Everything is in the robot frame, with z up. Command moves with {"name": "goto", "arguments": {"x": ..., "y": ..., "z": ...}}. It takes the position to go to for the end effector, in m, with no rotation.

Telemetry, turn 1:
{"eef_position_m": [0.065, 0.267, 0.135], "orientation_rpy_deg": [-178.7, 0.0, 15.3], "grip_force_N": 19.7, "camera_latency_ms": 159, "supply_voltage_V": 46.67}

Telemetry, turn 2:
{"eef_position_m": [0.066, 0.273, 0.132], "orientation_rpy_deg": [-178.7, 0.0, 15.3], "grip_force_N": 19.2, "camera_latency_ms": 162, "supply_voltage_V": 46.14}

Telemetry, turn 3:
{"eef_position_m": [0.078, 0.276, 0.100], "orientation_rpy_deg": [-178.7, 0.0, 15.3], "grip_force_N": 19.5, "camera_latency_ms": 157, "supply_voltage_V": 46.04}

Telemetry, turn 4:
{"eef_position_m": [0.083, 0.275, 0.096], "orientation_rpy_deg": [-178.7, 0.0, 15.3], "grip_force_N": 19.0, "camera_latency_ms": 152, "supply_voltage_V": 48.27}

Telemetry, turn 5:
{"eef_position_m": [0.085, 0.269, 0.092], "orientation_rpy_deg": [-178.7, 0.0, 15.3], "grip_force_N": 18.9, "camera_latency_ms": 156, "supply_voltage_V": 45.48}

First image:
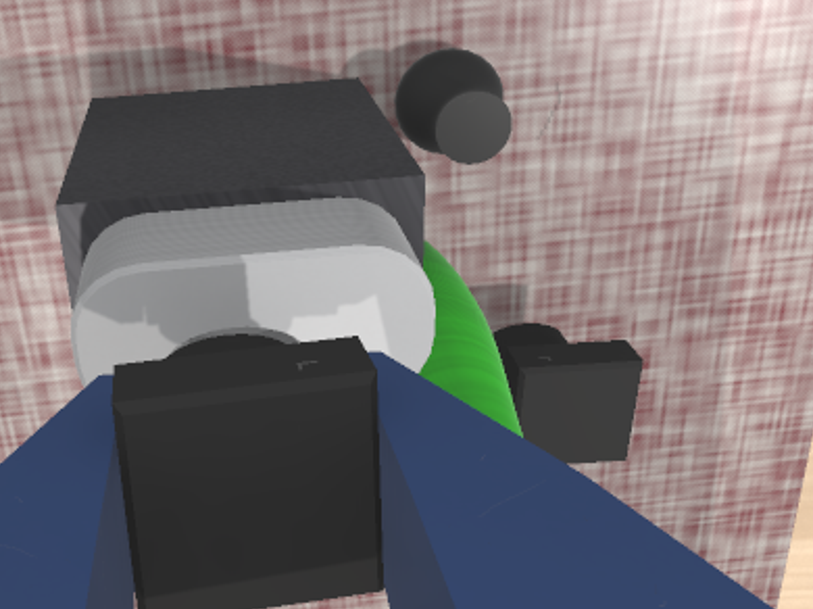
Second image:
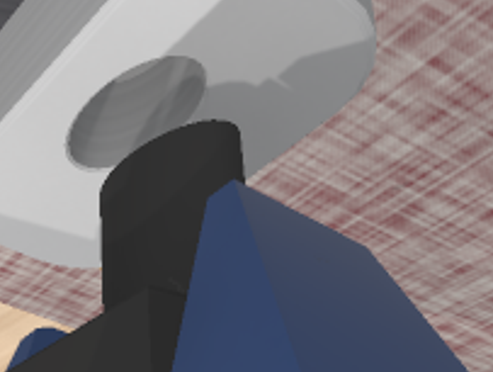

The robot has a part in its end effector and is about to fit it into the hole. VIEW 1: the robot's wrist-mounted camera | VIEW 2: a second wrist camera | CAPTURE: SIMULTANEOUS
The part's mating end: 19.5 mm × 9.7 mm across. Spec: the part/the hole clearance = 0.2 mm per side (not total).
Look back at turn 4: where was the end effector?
[0.083, 0.275, 0.096]
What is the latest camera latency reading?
156 ms
